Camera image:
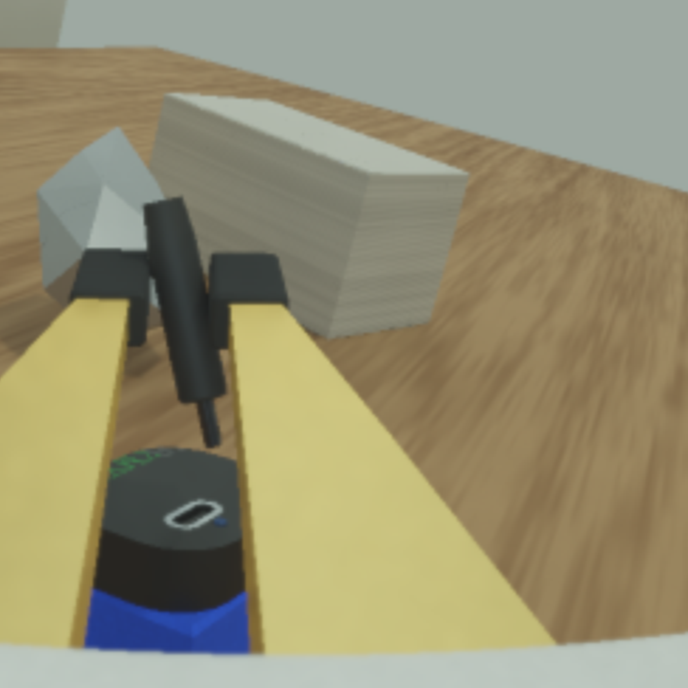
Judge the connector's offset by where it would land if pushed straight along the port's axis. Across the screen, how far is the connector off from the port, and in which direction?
2 mm to the right

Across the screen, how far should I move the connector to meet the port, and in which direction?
2 mm to the left

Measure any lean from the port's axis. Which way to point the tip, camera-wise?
Away from the camera.

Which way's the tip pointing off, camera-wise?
Toward the camera.

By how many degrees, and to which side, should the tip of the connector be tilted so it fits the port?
17° to the left

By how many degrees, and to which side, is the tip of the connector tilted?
17° to the right

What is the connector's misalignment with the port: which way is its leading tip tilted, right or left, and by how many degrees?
Right, 17 degrees
